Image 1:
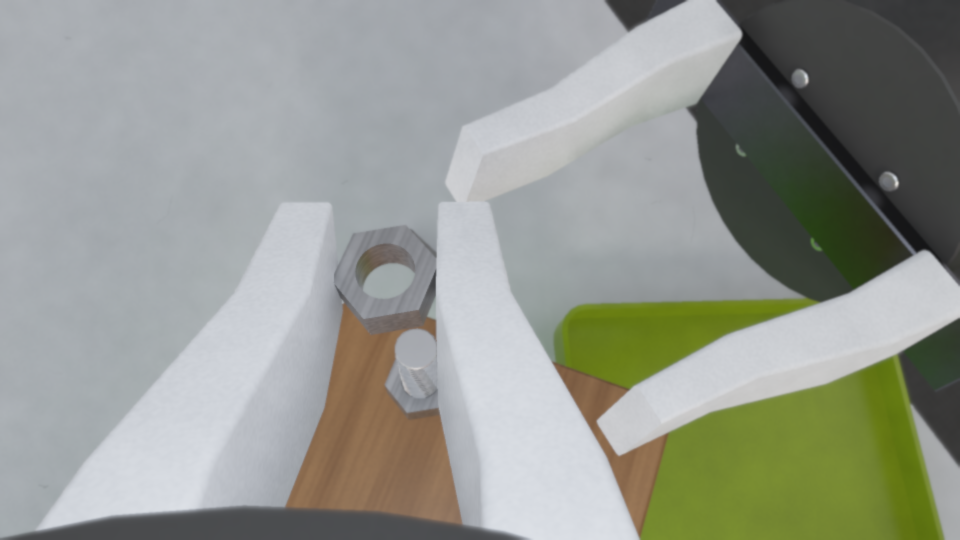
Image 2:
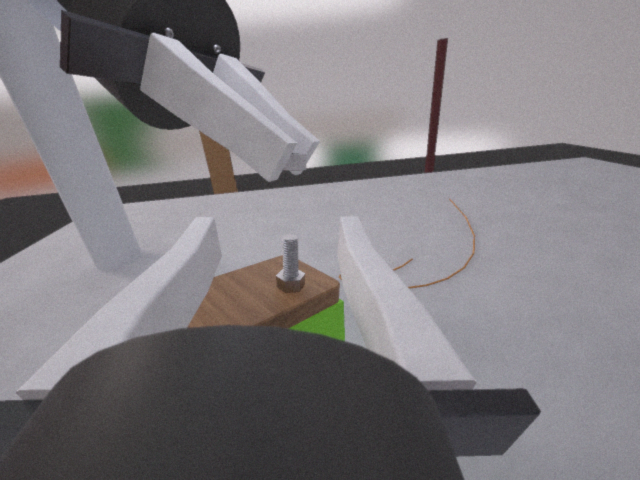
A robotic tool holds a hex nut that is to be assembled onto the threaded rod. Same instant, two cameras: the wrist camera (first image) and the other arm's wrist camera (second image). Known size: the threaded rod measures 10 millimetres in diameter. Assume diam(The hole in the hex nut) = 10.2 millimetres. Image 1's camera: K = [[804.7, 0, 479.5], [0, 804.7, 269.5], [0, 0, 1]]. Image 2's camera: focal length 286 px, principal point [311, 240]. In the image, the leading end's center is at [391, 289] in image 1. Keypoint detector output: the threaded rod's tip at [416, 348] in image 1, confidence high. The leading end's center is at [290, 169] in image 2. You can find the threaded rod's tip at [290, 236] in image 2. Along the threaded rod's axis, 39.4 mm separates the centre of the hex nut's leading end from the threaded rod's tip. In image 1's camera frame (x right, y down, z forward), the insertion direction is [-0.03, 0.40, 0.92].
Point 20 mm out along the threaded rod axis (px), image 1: [411, 318]
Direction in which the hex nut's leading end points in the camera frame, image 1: [0.02, 0.39, 0.92]
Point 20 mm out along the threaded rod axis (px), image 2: [290, 204]
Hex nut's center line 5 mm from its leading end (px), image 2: [290, 160]
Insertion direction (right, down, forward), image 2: [-0.02, 0.93, 0.37]
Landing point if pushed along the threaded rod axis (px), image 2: [290, 235]
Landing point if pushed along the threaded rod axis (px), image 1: [404, 354]
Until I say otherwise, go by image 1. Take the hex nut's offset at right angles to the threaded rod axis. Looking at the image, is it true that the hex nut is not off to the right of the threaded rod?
Yes
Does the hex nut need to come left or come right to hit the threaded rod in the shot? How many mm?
Right, 2.8 mm
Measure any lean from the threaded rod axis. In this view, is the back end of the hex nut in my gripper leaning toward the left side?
Yes
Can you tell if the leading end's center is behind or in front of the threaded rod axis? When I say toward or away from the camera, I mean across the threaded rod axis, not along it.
In front
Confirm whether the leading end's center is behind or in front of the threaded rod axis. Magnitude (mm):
In front, 1.0 mm
